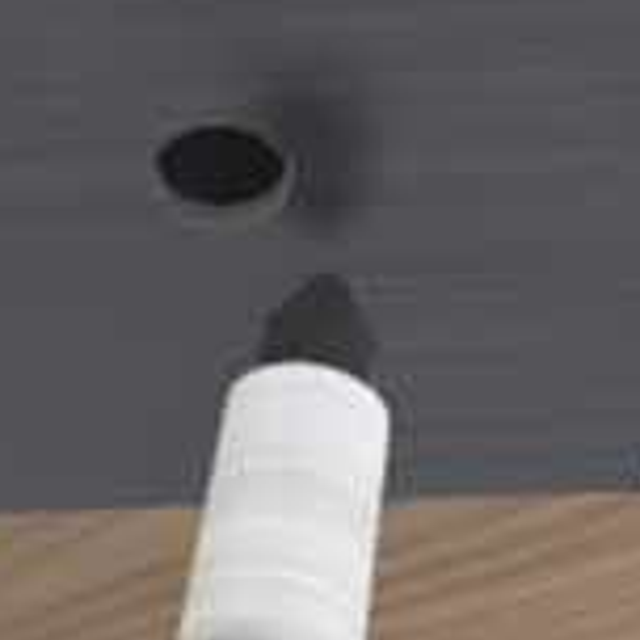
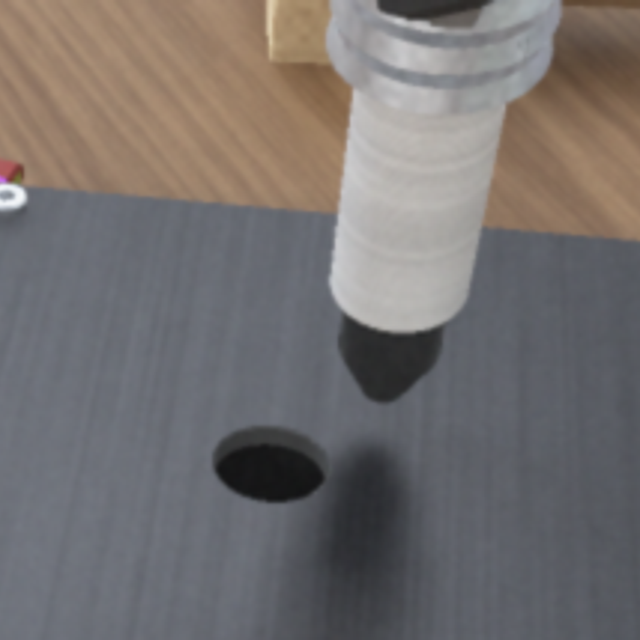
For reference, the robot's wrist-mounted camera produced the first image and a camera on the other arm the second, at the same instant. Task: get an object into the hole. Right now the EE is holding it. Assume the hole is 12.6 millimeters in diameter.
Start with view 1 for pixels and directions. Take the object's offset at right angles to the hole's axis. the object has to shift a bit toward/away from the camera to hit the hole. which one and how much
toward, 10.2 mm

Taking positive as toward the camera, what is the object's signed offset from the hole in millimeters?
-10.2 mm

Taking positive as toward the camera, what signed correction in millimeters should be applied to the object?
+10.2 mm

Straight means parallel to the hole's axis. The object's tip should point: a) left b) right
a

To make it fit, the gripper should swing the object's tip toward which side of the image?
Left

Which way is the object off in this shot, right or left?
It's off to the right.

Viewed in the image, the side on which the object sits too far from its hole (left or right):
Right

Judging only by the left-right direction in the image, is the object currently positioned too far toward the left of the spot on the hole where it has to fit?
No
